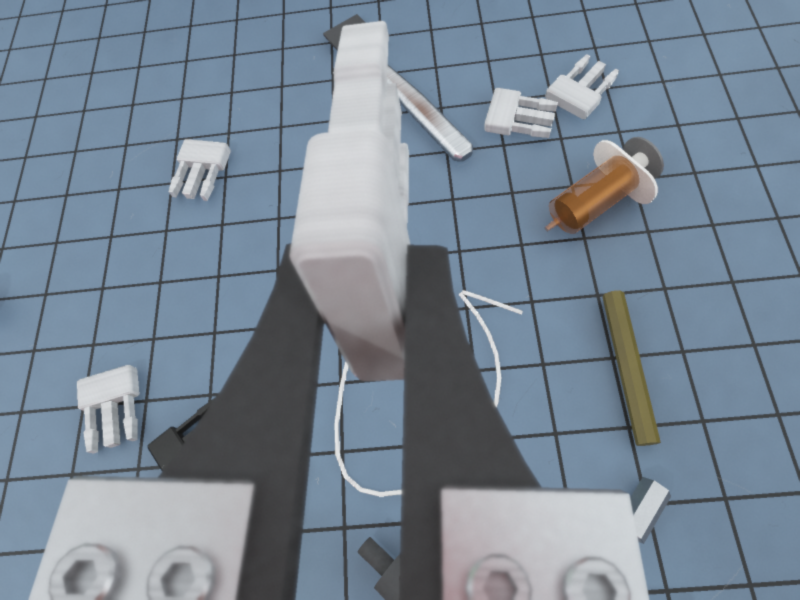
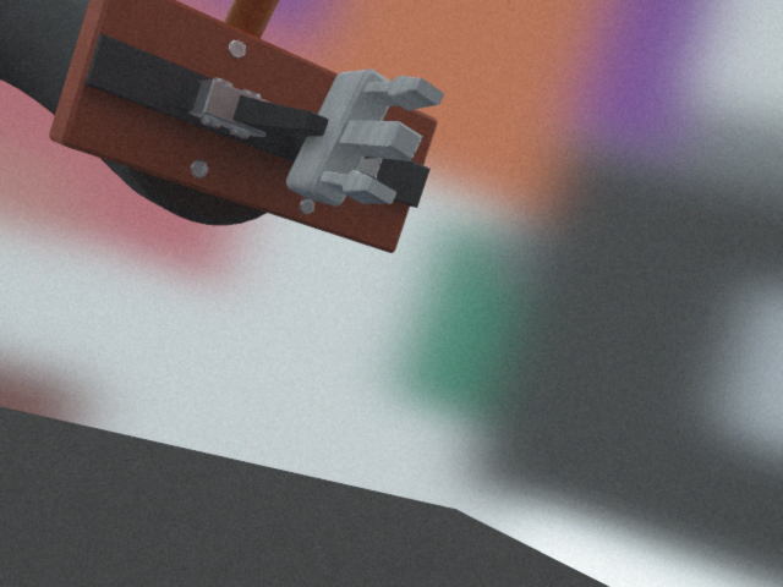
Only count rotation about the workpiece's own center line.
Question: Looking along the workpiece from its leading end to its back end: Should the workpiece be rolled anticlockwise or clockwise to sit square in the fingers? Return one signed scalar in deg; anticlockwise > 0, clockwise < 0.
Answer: 9
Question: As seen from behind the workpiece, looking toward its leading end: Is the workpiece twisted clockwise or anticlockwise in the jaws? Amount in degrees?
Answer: anticlockwise, 9°
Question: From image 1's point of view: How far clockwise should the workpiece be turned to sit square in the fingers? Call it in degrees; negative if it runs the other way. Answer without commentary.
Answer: 9
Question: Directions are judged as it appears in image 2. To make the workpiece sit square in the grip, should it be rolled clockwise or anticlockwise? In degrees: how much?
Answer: anticlockwise, 9°
